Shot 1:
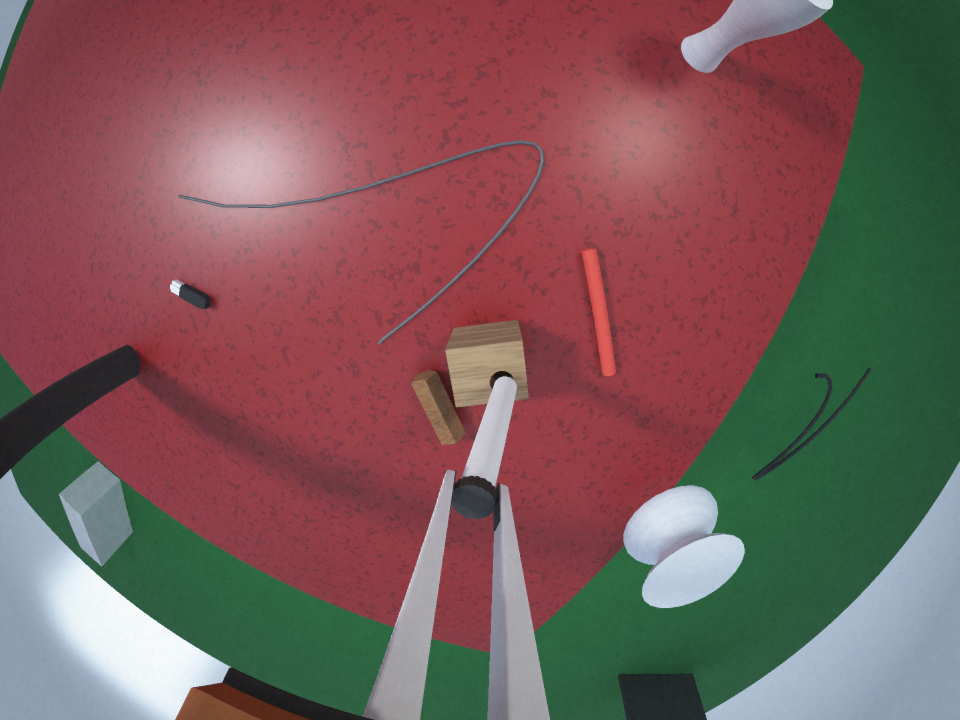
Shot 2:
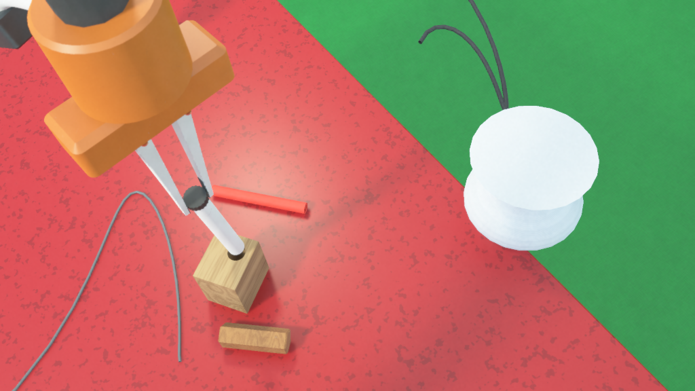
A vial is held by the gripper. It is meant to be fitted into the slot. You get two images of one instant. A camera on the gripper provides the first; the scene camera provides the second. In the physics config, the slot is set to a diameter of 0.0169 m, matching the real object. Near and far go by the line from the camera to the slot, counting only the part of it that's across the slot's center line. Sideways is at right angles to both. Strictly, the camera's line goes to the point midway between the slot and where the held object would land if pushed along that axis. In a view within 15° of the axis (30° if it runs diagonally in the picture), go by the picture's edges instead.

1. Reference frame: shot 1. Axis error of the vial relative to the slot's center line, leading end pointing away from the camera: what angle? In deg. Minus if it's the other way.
0
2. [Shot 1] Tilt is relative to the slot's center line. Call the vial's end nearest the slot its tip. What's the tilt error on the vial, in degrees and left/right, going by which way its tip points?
8° right
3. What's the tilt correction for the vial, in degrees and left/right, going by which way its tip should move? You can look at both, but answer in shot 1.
8° left
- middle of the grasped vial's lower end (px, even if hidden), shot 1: (505, 386)
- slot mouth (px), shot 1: (502, 382)
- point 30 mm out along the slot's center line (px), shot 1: (502, 401)
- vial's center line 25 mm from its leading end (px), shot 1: (500, 403)
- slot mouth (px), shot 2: (236, 252)
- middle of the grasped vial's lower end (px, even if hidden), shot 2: (236, 247)
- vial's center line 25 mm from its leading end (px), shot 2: (228, 237)
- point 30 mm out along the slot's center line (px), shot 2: (229, 237)
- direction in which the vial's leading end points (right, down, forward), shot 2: [0.13, 0.40, 0.91]
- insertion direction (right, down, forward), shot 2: [0.08, 0.52, 0.85]
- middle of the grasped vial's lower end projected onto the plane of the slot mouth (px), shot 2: (238, 250)
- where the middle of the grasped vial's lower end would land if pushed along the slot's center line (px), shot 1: (505, 382)
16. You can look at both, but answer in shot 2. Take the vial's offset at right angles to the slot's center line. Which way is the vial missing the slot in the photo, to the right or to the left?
It's missing it to the right.
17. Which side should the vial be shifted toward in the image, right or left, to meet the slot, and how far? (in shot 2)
Left, 2 mm
